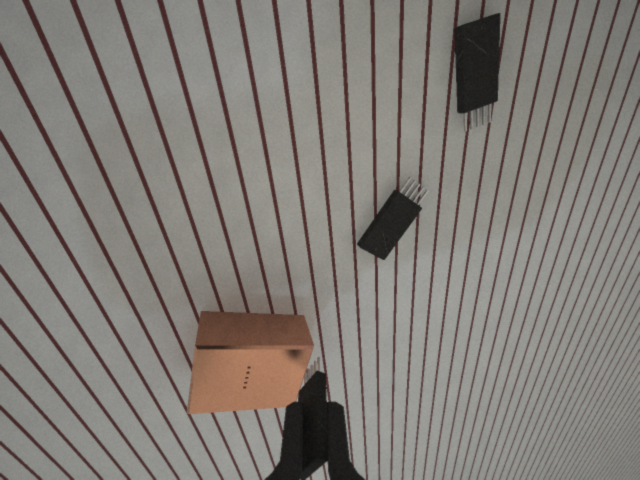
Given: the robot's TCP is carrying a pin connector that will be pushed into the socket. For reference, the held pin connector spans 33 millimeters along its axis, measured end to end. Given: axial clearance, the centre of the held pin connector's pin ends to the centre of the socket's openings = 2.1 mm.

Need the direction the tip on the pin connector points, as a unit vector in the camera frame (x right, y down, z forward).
[0.00, -0.48, 0.88]
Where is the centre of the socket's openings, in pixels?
(246, 378)
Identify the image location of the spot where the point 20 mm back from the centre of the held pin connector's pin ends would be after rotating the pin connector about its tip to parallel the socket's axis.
(327, 416)
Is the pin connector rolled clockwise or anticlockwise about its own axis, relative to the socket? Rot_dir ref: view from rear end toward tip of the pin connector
Clockwise
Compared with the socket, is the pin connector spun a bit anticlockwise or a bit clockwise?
clockwise
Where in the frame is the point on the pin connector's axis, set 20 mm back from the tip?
(311, 420)
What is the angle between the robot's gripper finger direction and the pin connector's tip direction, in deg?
11
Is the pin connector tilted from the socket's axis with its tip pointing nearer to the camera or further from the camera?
Nearer
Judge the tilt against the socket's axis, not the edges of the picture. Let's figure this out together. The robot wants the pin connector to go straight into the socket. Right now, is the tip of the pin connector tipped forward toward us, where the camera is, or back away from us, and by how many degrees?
Forward toward us, 3 degrees.
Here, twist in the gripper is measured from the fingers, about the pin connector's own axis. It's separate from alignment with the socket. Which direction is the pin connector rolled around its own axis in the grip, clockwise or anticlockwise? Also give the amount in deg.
29 degrees clockwise
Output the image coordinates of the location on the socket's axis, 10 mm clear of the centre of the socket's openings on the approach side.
(247, 403)
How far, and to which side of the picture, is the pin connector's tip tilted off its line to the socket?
15° to the right
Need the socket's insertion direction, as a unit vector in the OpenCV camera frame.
[-0.25, -0.41, 0.88]
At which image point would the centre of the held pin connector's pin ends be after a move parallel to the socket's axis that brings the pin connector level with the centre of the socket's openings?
(310, 360)
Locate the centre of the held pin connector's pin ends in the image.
(311, 365)
